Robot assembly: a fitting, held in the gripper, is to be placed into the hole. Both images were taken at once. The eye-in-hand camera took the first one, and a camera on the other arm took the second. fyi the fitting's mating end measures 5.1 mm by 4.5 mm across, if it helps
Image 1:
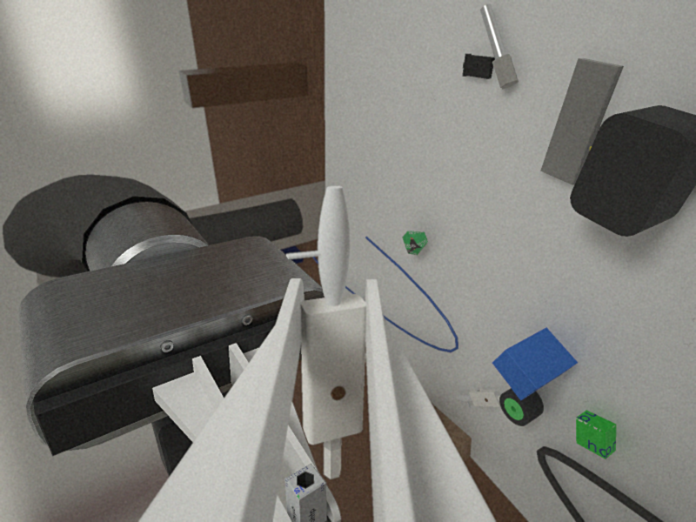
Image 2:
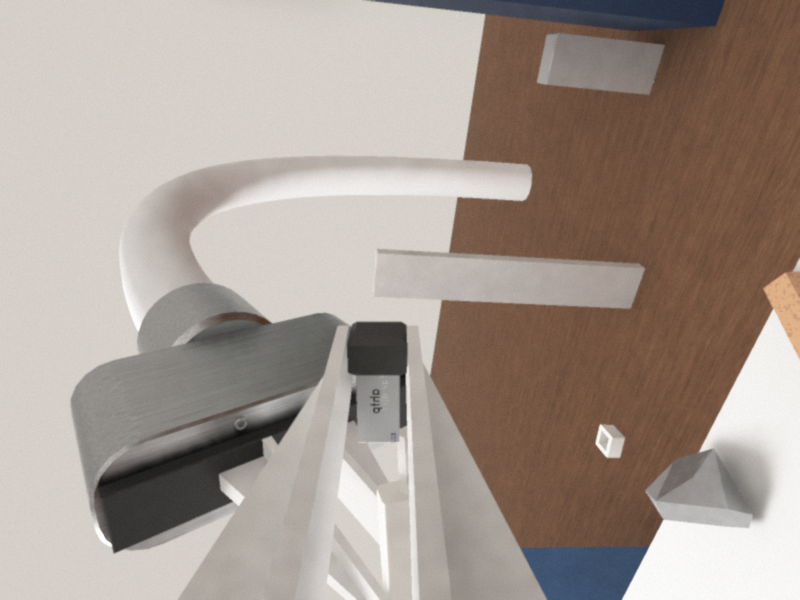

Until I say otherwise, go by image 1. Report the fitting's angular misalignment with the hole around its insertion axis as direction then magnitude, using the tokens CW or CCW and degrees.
CW 16

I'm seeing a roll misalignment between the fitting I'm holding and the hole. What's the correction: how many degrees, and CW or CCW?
16° CCW

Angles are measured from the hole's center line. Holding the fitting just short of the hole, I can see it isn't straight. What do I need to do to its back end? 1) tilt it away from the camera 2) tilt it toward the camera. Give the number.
2

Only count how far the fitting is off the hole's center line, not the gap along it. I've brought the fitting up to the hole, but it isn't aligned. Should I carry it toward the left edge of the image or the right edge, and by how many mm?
The left edge, 8 mm

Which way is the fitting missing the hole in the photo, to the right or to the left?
It's missing it to the right.
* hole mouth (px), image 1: (305, 479)
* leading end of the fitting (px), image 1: (332, 472)
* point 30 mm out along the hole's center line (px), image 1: (302, 399)
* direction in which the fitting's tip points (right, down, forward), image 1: [-0.02, 0.94, 0.34]
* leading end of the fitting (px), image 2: (406, 432)
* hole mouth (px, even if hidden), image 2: (379, 432)
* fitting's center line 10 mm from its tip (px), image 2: (408, 468)
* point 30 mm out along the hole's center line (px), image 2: (380, 536)
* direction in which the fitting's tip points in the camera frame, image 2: [-0.04, -0.96, -0.28]
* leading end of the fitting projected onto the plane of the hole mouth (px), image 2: (407, 420)
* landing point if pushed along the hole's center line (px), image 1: (332, 479)

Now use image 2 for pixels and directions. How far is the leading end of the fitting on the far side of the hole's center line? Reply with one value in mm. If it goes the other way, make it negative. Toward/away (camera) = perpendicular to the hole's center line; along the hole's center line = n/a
+5

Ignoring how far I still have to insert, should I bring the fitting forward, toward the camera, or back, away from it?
I should bring it forward.
